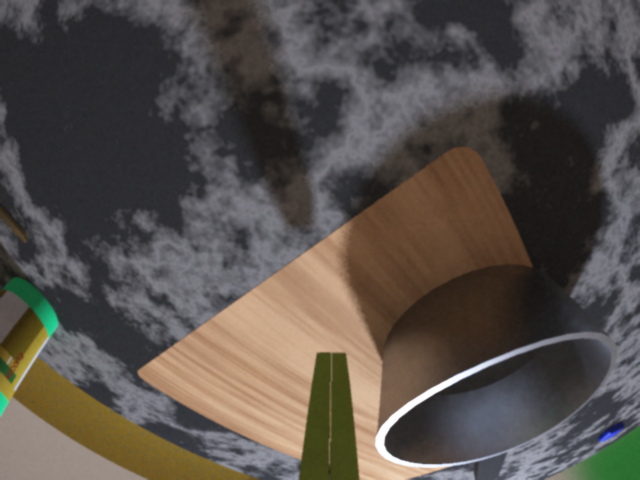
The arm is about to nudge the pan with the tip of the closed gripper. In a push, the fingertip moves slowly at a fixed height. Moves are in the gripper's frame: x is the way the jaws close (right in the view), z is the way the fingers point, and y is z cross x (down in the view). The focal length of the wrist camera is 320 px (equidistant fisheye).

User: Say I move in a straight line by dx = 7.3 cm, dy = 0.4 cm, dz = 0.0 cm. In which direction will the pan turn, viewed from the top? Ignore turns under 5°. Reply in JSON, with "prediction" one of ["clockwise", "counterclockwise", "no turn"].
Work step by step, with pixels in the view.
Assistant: The push goes from [331, 361] to [493, 357].
In the view, it goes mostly right.
The center of mass is at [486, 375]. Projected to the push's height, it's at [494, 398].
The push's line passes above the center of mass.
Pushing right, above the center of mass, turns it clockwise.
Answer: {"prediction": "clockwise"}

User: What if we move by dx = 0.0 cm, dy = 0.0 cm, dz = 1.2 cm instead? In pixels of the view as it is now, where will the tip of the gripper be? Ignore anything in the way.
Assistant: [331, 340]

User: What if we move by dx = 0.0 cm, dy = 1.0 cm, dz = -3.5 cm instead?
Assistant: [329, 450]

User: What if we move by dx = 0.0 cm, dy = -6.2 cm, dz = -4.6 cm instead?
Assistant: [331, 364]
